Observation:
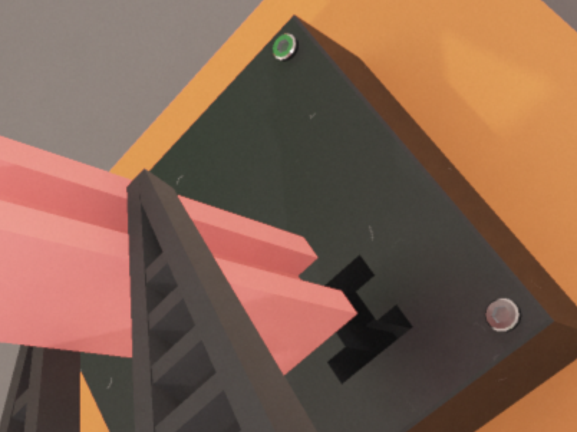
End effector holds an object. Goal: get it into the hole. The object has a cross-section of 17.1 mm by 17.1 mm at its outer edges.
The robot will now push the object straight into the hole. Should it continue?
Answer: Yes. It's lined up and straight, so guide it straight in.
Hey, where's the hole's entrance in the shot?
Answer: (350, 319)
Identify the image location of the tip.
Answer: (294, 306)
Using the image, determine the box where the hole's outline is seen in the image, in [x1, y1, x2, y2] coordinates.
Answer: [296, 260, 409, 378]
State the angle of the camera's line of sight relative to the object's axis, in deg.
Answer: 32 degrees
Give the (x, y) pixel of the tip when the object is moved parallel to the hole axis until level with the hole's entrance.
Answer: (350, 319)
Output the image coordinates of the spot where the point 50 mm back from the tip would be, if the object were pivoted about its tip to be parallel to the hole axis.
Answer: (97, 261)
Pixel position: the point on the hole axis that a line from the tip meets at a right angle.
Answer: (294, 306)
